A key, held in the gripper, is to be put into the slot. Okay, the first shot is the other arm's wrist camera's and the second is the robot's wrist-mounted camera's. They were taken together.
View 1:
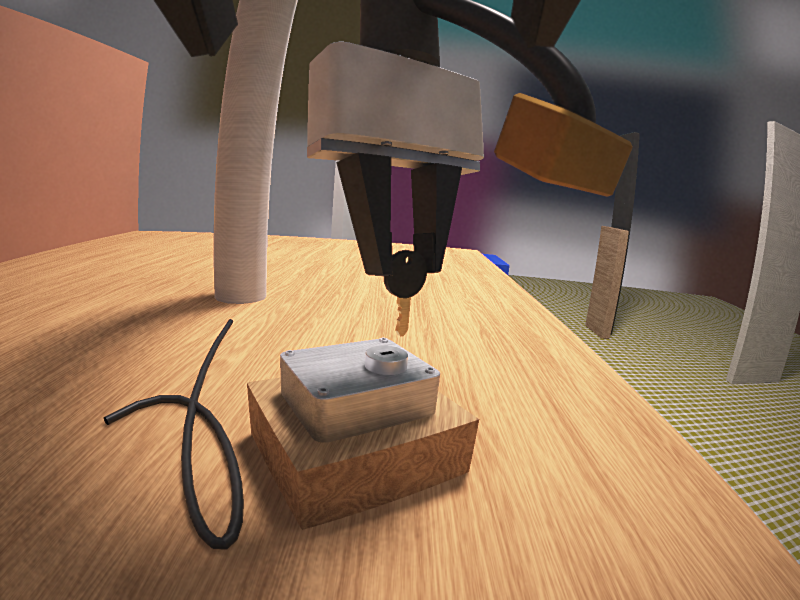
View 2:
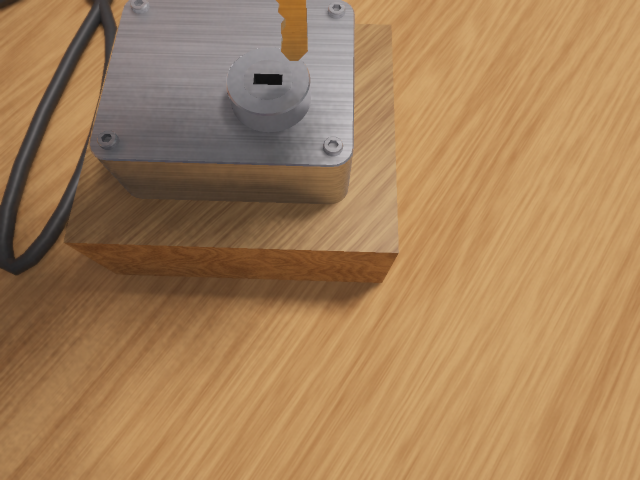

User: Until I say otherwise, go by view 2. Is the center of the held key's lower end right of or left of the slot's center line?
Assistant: right
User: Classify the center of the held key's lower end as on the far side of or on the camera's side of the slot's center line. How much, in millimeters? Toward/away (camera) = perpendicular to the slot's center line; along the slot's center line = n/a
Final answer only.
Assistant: camera's side, 2 mm
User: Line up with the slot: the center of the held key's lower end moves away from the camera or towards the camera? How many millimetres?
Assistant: away, 2 mm
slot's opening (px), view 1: (386, 353)
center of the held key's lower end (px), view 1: (400, 335)
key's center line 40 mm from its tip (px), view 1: (407, 258)
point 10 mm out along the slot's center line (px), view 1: (388, 334)
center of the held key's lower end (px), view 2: (293, 56)
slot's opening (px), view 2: (268, 79)
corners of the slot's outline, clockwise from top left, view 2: (254, 73), (282, 74), (282, 85), (253, 84)
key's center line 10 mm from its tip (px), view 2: (291, 21)
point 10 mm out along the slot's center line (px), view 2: (263, 50)
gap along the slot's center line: 9 mm
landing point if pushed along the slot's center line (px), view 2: (295, 82)
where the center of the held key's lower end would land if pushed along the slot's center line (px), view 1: (399, 351)
